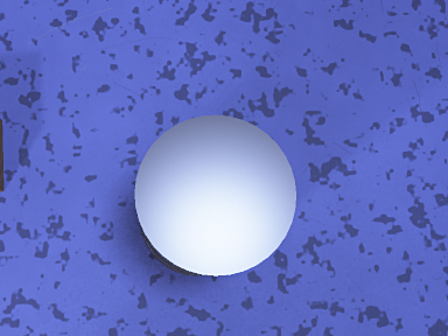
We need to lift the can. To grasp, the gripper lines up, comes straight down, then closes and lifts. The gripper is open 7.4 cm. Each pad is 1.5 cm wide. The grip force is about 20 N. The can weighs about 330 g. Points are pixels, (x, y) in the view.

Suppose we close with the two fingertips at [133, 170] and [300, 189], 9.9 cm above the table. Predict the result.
It's held firmly, and lifts cleanly.
